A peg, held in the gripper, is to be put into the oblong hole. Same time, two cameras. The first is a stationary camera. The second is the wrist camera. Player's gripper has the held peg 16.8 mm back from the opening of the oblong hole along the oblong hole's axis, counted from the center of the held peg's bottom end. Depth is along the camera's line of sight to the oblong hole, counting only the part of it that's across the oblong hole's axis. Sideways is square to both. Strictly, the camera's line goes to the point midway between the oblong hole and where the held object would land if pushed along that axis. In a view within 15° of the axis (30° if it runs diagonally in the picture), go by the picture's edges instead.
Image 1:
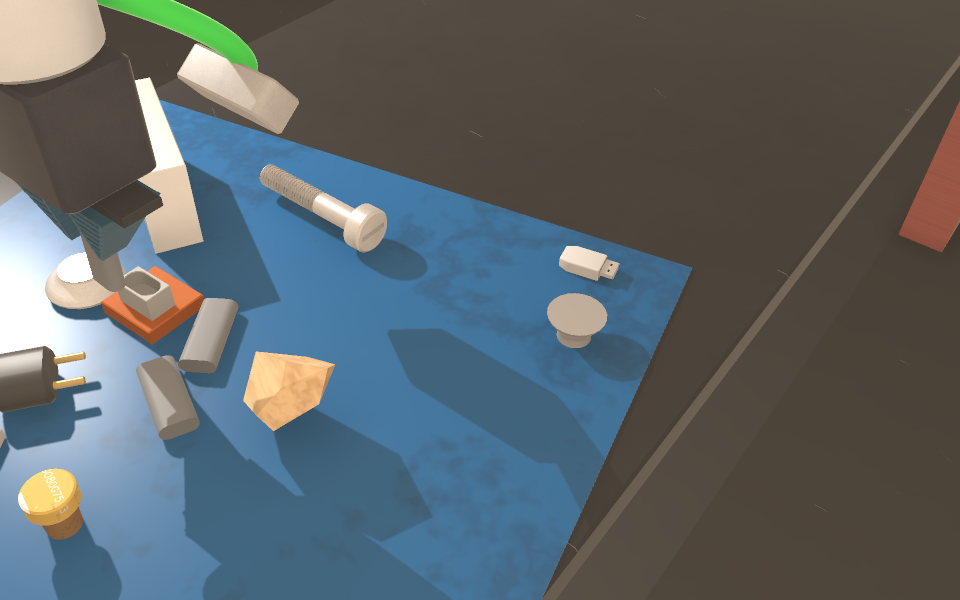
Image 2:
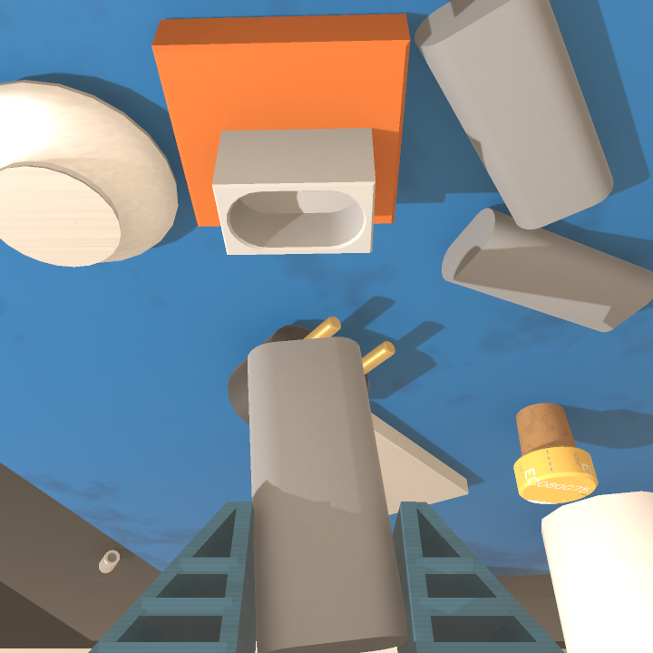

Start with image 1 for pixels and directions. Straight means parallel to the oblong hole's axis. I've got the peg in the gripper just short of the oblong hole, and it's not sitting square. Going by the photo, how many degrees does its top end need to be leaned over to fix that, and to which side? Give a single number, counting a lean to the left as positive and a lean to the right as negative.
2°
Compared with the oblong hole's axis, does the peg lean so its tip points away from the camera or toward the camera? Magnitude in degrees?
away, 6°
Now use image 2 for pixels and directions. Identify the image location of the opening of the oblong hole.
(296, 222)
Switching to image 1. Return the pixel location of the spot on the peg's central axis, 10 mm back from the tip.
(105, 267)
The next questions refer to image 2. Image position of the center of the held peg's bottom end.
(304, 355)
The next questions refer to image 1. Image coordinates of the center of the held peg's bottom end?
(109, 279)
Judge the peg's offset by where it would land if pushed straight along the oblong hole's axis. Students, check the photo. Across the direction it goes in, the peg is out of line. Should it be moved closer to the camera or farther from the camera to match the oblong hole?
Farther
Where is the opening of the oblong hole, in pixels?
(142, 283)
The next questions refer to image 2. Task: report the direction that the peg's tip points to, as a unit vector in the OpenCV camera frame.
[-0.11, -0.79, 0.60]
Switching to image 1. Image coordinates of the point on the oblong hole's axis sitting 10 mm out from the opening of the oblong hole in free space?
(138, 270)
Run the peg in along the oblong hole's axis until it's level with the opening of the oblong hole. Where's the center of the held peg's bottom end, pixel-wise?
(116, 301)
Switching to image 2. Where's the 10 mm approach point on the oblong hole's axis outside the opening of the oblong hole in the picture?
(294, 261)
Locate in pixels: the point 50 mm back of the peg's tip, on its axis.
(333, 645)
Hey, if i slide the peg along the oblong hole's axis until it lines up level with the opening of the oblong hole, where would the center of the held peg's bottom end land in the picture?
(306, 289)
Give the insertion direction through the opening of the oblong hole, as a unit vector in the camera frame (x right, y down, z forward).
[0.00, -0.79, 0.61]
